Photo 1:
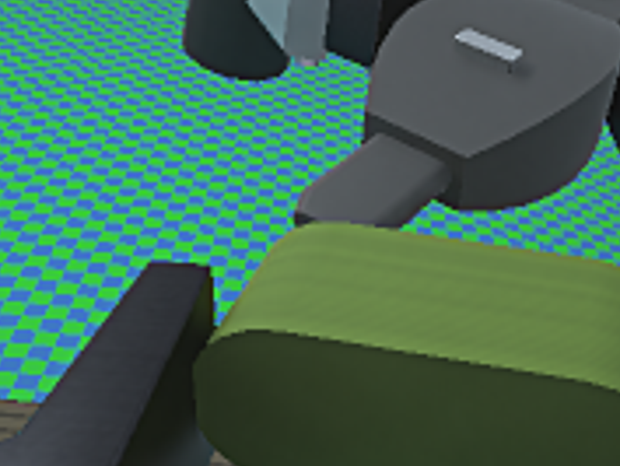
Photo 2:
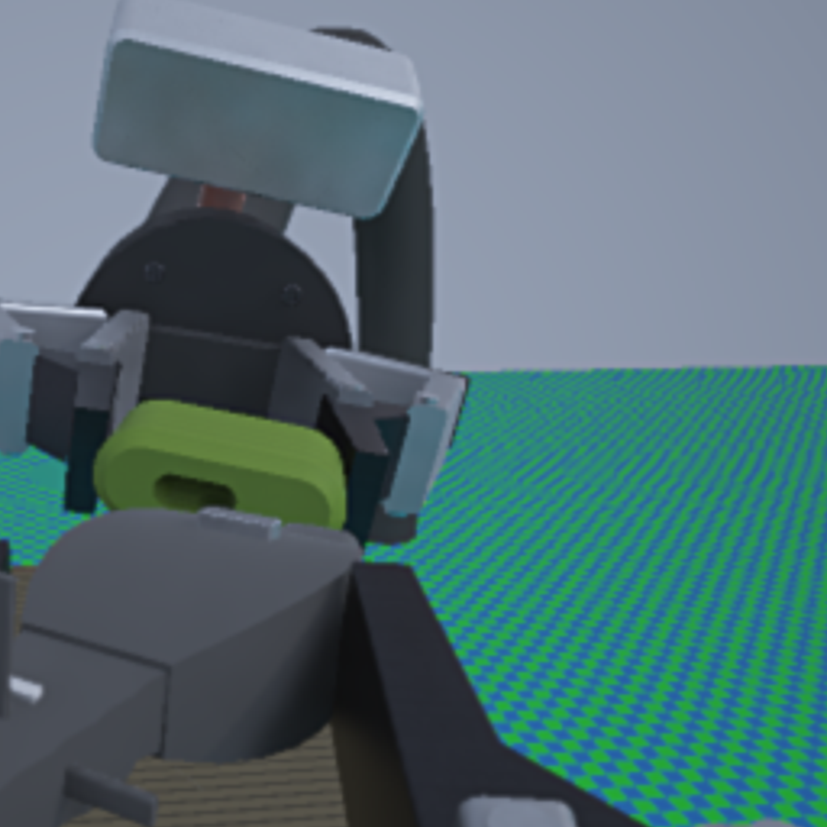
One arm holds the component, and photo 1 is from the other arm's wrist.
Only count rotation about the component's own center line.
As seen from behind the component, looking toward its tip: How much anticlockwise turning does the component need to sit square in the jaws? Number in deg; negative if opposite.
2
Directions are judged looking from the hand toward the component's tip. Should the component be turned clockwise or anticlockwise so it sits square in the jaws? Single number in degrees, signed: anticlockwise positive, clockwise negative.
2
